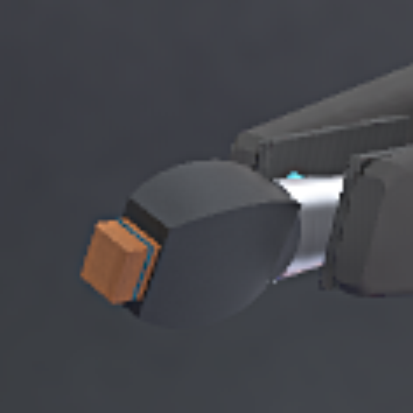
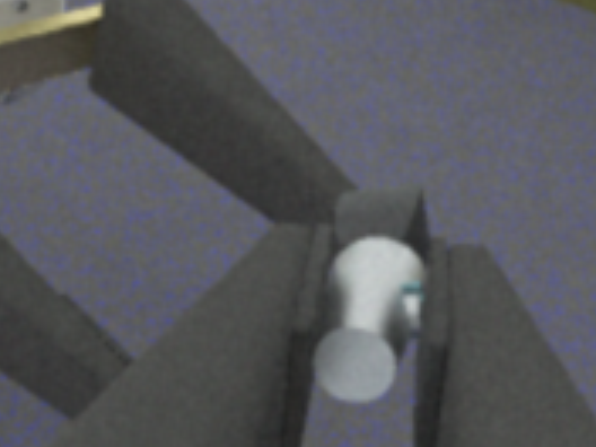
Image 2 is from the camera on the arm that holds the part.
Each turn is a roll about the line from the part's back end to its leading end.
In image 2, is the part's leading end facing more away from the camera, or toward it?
Away
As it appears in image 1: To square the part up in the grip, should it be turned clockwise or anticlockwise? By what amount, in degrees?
15° anticlockwise
